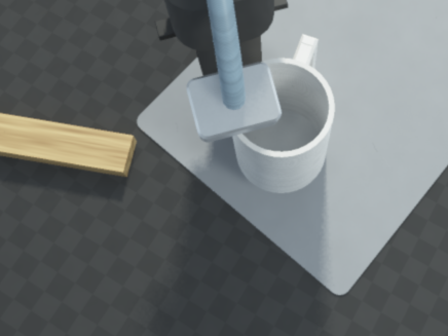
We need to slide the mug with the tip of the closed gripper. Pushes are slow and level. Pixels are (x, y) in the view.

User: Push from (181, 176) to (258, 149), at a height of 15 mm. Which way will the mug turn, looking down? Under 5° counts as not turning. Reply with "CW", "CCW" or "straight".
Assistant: straight
